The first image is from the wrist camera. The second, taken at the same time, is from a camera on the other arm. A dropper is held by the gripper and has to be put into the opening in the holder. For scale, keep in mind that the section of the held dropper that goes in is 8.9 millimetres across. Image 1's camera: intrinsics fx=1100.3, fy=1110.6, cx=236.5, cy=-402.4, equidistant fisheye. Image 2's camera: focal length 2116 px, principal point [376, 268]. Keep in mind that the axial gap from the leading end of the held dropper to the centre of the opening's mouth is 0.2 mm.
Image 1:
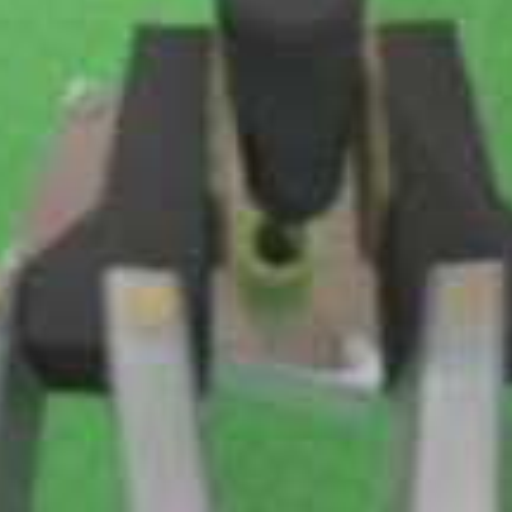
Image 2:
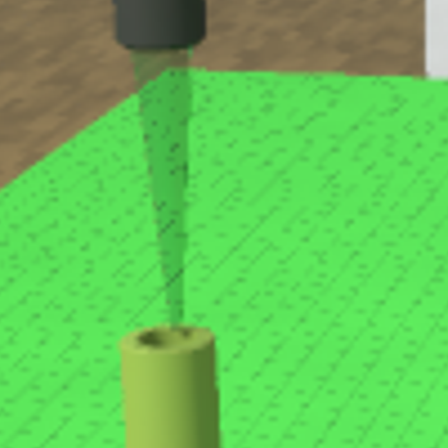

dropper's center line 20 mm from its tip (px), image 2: [169, 203]
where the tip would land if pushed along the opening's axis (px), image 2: [176, 331]
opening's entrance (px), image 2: [167, 337]
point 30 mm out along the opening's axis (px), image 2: [155, 141]
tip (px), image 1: [295, 250]
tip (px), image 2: [176, 330]
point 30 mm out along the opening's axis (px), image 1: [286, 194]
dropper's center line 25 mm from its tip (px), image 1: [294, 213]
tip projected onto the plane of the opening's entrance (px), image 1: [295, 250]
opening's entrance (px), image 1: [279, 241]
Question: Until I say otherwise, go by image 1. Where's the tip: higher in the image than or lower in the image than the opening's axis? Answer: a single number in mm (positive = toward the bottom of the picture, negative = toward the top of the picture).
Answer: +1.7
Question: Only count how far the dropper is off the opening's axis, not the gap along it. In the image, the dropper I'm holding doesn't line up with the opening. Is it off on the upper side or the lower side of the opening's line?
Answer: lower
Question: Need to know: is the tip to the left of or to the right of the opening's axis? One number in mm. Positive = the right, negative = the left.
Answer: +2.5
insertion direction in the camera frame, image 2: [0.03, 0.97, 0.26]
